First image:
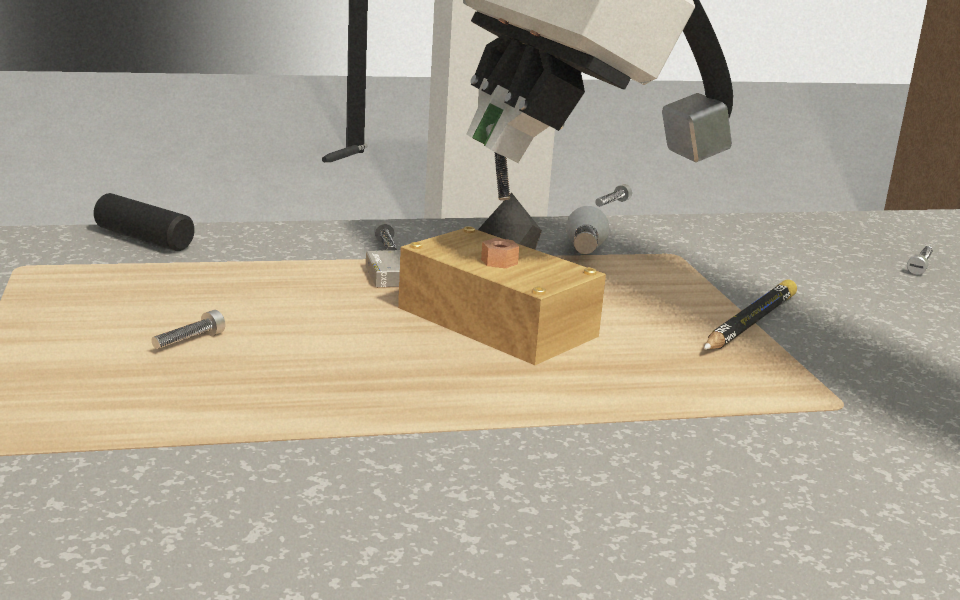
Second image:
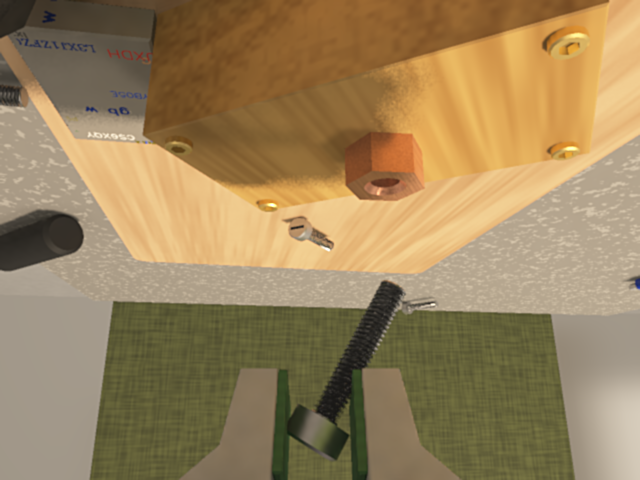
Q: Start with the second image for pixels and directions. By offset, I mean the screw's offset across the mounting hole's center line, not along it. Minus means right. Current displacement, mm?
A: -0.9 mm

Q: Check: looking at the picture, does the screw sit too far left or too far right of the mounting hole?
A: Too far right

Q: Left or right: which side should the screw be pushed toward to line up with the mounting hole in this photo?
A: left

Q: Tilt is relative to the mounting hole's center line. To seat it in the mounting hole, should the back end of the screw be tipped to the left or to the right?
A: right

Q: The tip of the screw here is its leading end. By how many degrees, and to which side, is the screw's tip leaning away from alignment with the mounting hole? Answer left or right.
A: 29 degrees, right

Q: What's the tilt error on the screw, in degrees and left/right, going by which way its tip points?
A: 29° right

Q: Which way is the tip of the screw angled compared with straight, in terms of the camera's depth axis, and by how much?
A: Away from the camera, 9°

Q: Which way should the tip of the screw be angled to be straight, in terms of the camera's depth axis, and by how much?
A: Toward the camera, 9°
